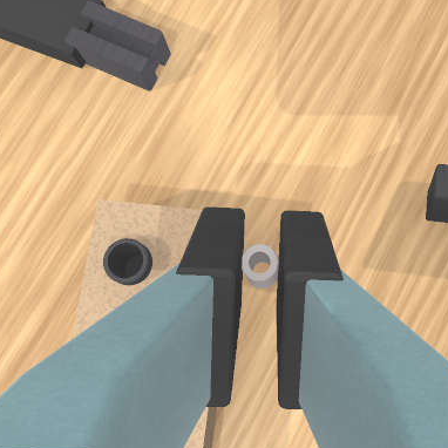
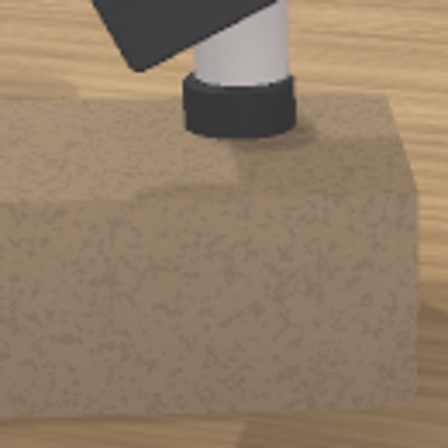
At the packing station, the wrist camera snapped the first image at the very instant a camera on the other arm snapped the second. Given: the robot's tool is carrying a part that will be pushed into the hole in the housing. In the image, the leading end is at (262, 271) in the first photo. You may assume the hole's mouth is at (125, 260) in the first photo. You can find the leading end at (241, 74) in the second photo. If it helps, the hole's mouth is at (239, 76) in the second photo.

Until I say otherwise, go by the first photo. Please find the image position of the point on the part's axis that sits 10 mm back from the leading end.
(261, 267)
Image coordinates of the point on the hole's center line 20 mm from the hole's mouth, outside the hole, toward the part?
(103, 248)
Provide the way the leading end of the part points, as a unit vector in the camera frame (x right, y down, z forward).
[-0.01, 0.23, 0.97]
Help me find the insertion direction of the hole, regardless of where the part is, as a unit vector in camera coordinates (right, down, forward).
[-0.01, 0.25, 0.97]
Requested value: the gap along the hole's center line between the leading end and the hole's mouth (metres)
0.0094 m
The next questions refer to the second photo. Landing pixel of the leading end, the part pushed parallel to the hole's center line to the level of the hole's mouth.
(243, 176)
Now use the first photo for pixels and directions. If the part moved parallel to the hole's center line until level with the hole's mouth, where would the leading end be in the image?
(264, 276)
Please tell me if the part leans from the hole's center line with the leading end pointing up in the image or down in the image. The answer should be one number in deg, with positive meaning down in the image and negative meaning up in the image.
-1
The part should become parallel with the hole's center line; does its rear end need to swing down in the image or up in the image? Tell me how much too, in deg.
up, 1°
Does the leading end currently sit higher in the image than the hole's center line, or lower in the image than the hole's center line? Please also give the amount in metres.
lower, 0.0041 m
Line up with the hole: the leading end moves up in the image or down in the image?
up
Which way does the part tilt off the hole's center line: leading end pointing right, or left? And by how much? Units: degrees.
0°
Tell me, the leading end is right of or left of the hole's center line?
right
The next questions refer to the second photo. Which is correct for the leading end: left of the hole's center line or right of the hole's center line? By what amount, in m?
right, 0.0003 m
